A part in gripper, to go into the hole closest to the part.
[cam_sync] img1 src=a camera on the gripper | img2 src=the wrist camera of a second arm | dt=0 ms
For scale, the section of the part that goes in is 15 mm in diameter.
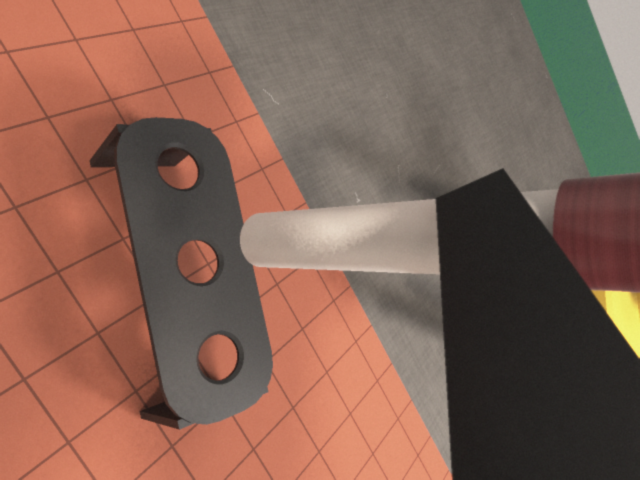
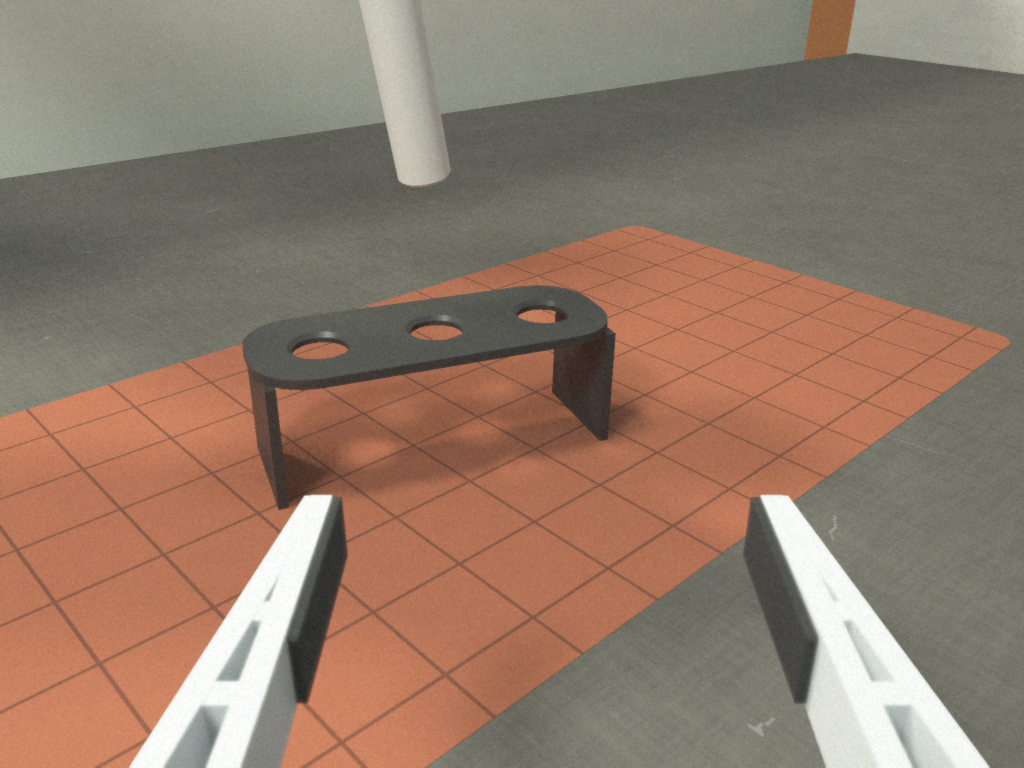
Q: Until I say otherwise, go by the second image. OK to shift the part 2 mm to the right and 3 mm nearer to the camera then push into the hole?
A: Not yet. Tilt the part's tail end 9.0° to the right and 9.9° further from the camera, pivoting on its tip. Then make that move, and slide it straight in.
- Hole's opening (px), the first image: (200, 260)
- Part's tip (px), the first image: (259, 240)
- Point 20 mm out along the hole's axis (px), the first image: (227, 250)
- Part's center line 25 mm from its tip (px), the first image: (326, 238)
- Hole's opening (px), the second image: (436, 327)
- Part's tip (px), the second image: (424, 176)
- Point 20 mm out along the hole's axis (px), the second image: (435, 264)
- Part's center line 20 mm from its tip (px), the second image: (411, 108)
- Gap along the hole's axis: 45 mm
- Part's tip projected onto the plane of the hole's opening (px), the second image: (428, 322)
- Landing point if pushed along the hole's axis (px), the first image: (191, 265)

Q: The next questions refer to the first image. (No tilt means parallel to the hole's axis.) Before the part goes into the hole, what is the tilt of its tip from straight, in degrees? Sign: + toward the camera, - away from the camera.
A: +4.4°
